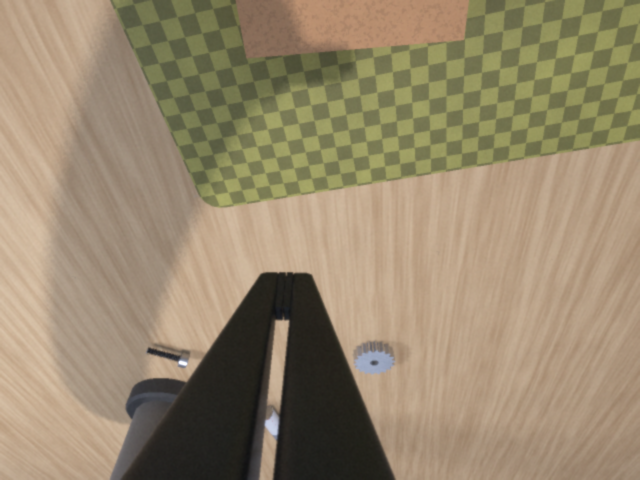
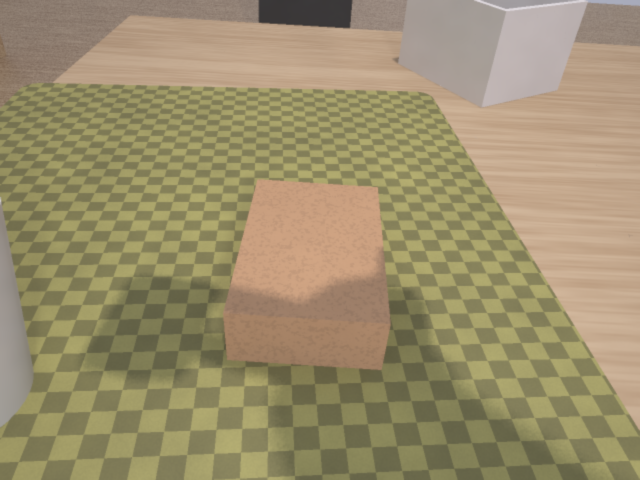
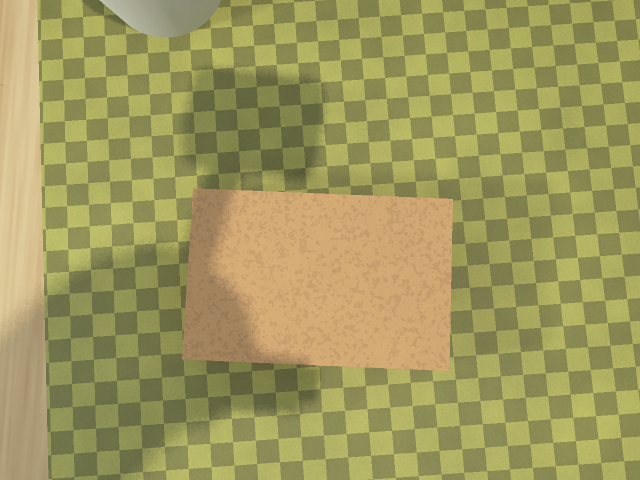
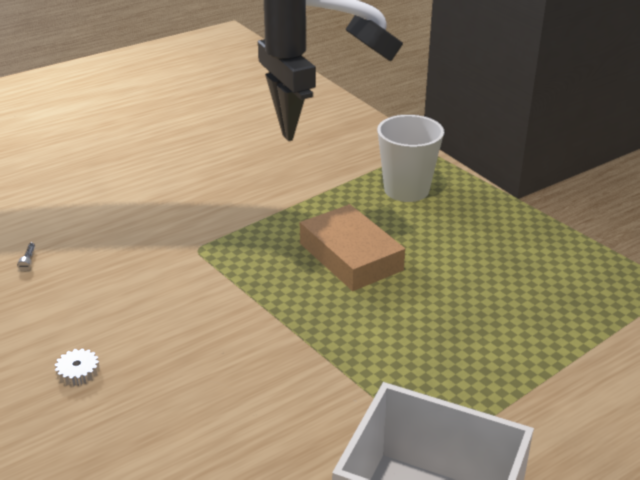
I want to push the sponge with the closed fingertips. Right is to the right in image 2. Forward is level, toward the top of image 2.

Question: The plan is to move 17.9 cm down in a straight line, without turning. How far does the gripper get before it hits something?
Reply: About 16.3 cm
